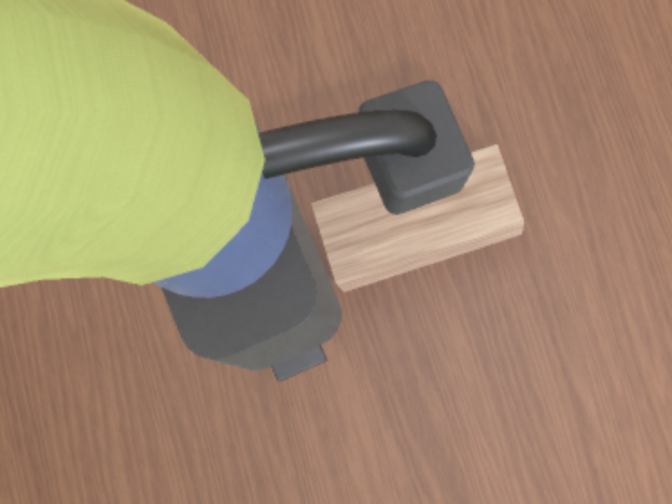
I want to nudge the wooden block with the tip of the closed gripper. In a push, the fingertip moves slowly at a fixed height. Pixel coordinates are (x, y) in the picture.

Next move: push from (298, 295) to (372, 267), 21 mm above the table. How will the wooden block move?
It slides, and turns counterclockwise by about 10° (seen from above).

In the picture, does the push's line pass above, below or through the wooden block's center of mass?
Below it

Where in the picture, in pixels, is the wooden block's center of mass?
(419, 219)

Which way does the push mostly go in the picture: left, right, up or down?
right
